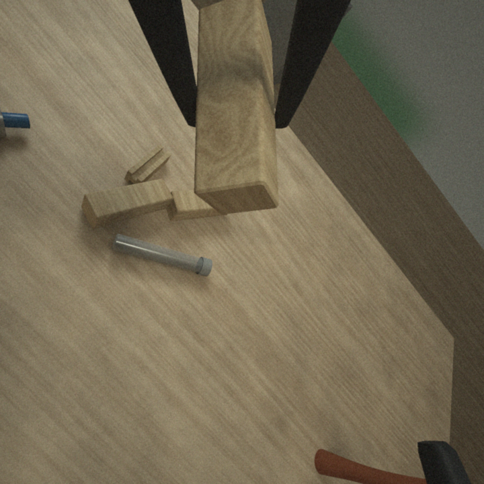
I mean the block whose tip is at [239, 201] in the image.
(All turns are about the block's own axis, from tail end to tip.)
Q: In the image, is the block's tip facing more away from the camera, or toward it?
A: Toward
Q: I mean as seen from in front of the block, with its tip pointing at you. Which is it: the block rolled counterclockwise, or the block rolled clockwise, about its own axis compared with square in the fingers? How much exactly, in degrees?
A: Counterclockwise, 19.3°
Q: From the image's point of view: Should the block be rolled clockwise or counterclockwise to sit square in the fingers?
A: Clockwise
